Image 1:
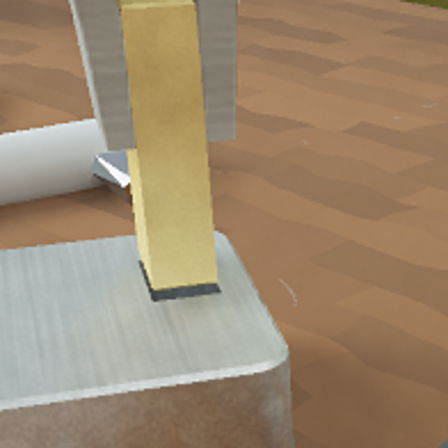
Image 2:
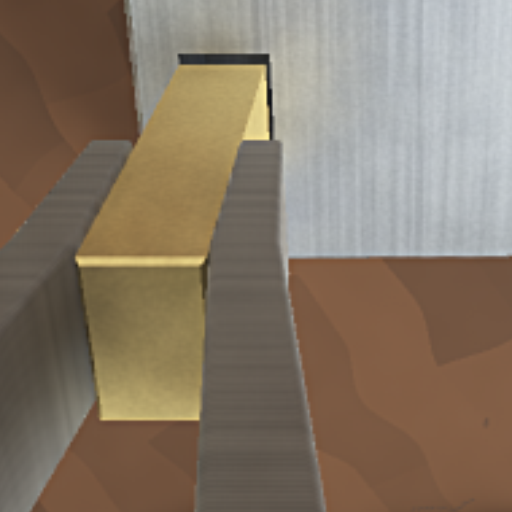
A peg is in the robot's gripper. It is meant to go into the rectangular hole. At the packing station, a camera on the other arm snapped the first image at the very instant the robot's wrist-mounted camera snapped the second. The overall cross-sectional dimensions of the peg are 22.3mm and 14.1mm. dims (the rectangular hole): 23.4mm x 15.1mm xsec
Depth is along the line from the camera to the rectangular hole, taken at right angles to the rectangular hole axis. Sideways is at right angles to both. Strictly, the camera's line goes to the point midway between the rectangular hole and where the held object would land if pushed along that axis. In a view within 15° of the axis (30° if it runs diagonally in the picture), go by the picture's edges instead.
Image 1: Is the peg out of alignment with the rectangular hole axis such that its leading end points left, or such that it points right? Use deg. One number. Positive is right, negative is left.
0
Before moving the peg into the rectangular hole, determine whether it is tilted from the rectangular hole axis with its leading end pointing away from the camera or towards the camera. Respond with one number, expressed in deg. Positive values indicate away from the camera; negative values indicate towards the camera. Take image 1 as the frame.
0
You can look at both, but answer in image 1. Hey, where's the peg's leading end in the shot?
x=177, y=268
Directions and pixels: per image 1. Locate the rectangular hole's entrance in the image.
x=178, y=276
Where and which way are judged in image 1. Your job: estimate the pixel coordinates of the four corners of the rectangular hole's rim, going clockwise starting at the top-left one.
x=137, y=260, x=202, y=253, x=221, y=292, x=152, y=301
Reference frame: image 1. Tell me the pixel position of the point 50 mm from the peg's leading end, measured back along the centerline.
x=153, y=28
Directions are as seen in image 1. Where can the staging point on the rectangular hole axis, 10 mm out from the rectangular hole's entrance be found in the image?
x=173, y=233
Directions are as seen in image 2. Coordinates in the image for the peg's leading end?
x=227, y=124
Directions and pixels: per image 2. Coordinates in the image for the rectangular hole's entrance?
x=228, y=118
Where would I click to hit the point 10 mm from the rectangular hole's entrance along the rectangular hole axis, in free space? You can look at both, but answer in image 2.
x=219, y=144
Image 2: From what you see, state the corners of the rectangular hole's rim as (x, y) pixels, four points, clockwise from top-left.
x=178, y=54, x=269, y=54, x=275, y=178, x=189, y=178
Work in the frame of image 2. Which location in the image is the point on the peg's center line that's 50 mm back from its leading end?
x=162, y=308
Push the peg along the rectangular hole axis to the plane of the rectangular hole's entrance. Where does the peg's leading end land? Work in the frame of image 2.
x=228, y=120
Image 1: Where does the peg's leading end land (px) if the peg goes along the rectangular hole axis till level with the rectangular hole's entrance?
x=178, y=275
